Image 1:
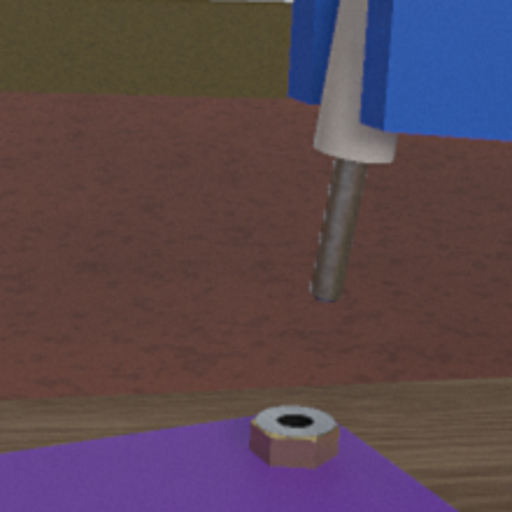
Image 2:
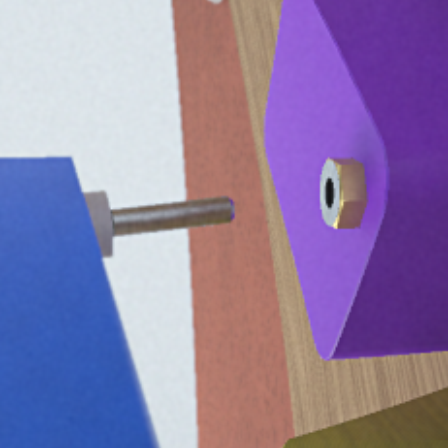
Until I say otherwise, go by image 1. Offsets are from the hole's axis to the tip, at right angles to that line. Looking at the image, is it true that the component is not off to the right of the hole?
No
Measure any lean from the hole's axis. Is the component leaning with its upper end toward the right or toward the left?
Its upper end is leaning toward the right.
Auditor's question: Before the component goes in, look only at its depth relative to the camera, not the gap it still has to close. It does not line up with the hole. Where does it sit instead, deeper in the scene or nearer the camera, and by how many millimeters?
Deeper in the scene, 2 mm
